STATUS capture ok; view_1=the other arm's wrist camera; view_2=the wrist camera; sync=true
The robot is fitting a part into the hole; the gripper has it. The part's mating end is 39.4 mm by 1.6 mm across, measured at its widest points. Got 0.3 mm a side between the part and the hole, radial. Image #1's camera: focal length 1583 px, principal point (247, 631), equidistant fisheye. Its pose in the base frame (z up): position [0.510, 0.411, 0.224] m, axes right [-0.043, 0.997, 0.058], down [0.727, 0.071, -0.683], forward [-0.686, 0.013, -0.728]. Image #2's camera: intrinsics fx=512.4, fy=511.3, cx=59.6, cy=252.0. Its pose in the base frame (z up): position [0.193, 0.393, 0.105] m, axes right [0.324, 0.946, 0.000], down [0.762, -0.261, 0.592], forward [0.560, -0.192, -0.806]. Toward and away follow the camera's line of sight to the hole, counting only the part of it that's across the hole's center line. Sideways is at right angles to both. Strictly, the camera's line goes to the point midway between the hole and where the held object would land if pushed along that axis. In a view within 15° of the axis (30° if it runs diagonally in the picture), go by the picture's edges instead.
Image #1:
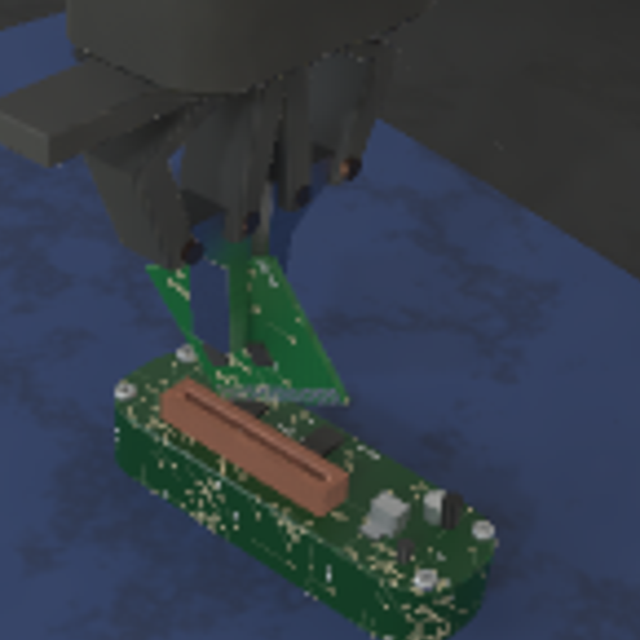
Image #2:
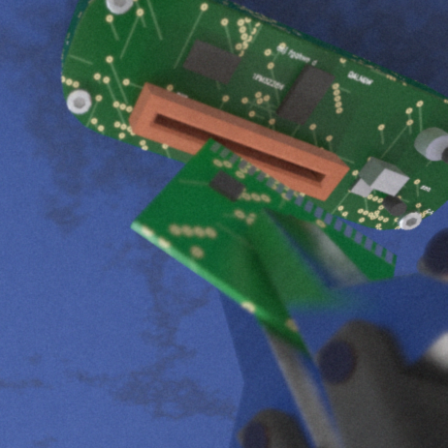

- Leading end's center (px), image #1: (282, 400)
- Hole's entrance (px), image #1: (253, 432)
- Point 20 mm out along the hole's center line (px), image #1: (259, 358)
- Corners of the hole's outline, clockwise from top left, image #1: (181, 393), (188, 389), (328, 474), (321, 478)
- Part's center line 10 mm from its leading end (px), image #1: (261, 360)
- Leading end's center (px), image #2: (297, 197)
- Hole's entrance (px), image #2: (243, 151)
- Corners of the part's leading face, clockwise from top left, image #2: (211, 137), (396, 254), (389, 260), (206, 144)
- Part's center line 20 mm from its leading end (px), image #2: (270, 251)
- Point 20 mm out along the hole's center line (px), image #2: (276, 200)
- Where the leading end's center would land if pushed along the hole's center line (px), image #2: (273, 164)
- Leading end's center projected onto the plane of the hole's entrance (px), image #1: (278, 449)

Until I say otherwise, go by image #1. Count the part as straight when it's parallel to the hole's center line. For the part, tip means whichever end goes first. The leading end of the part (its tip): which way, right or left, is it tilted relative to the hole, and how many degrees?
Right, 30.5°

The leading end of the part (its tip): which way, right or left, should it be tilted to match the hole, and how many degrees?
Left, 30.5°

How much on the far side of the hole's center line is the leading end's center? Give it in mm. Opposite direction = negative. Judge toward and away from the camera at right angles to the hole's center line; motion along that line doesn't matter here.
-5

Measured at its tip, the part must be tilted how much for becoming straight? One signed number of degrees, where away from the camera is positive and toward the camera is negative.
+10.1°

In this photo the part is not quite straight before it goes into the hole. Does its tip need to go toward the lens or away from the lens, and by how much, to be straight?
Away from the lens, 10.1°

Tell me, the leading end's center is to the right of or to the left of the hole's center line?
Right

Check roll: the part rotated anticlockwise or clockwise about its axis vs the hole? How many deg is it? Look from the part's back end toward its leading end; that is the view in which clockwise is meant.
Clockwise, 0.7°
